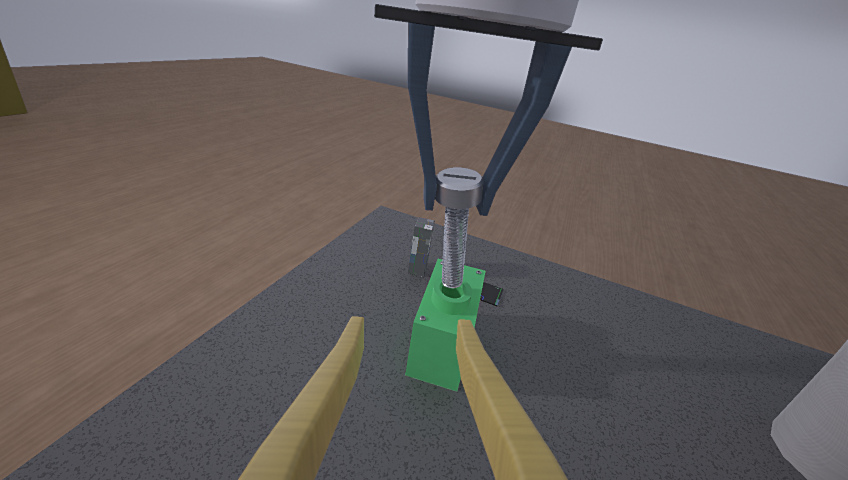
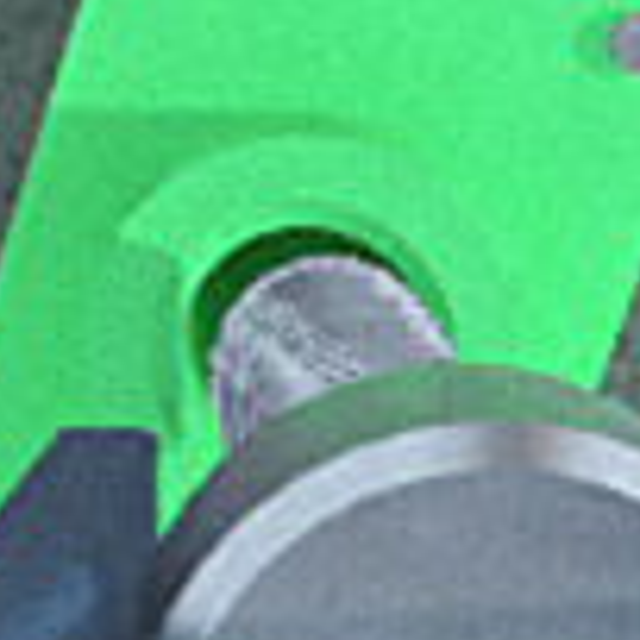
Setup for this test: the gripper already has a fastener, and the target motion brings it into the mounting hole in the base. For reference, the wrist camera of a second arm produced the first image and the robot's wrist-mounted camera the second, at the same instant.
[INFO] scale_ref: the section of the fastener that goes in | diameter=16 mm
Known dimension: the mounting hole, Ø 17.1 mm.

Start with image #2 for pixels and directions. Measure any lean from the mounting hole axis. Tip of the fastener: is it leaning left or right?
Left.
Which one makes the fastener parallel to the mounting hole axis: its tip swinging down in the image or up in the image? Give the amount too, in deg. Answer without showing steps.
1 degree down
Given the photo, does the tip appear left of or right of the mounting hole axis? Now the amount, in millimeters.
1.9 mm right
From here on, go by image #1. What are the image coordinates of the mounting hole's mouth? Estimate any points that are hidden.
[452, 288]
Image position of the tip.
[452, 281]
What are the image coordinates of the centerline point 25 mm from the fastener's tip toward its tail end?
[453, 255]
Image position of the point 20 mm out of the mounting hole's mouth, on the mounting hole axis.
[457, 268]
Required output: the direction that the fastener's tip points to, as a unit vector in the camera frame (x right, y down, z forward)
[0.00, 0.83, 0.56]
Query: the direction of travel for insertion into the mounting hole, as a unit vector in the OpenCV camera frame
[-0.11, 0.82, 0.56]
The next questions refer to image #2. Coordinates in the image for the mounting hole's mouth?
[303, 355]
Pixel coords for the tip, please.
[327, 374]
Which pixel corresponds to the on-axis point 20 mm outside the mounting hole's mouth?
[290, 414]
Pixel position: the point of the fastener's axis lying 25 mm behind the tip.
[361, 458]
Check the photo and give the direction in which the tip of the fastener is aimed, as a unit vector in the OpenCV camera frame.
[-0.13, -0.28, 0.95]
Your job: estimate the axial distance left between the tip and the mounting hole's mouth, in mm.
7.0
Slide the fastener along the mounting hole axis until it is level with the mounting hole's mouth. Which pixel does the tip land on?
[330, 354]
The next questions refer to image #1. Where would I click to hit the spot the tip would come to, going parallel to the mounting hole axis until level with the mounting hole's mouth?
[450, 288]
